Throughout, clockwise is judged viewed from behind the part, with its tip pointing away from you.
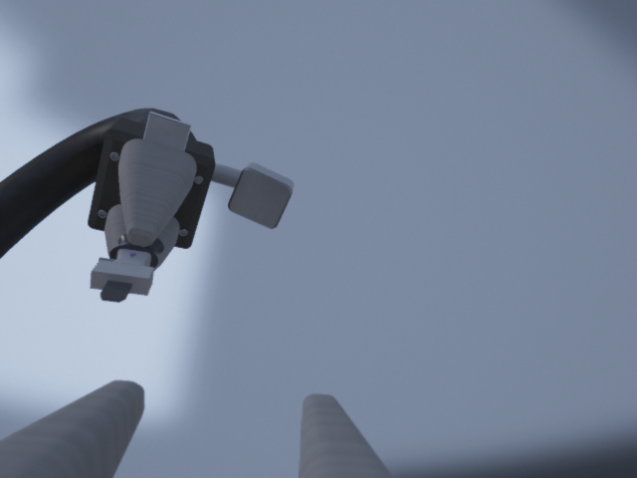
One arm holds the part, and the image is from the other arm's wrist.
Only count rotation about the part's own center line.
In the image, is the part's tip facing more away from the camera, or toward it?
toward
